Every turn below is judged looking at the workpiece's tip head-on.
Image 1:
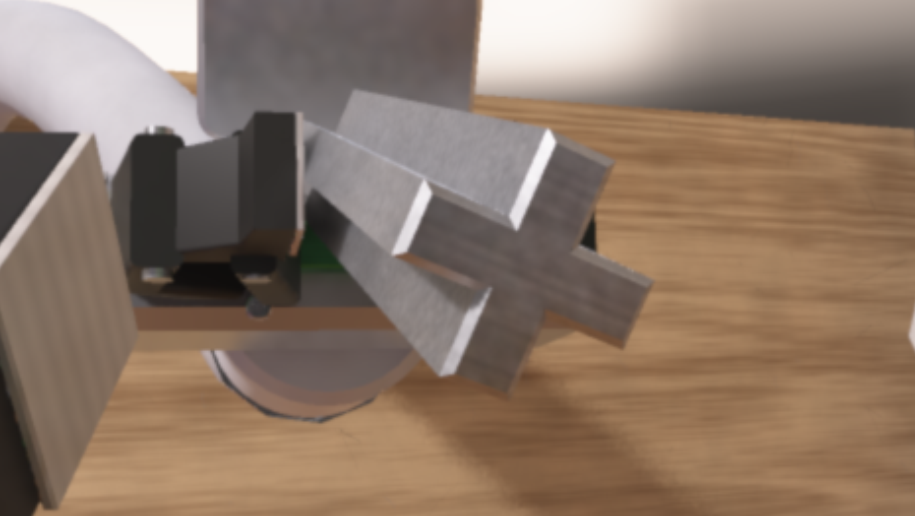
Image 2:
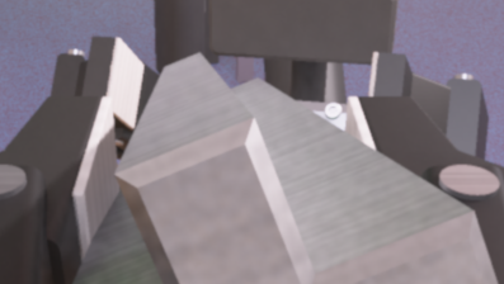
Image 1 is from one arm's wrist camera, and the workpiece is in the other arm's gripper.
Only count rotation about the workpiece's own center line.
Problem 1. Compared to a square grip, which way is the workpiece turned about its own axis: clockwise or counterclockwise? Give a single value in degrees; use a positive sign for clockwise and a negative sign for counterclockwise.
+21.8

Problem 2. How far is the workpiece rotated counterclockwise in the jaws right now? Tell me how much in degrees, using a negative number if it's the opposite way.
-21.8
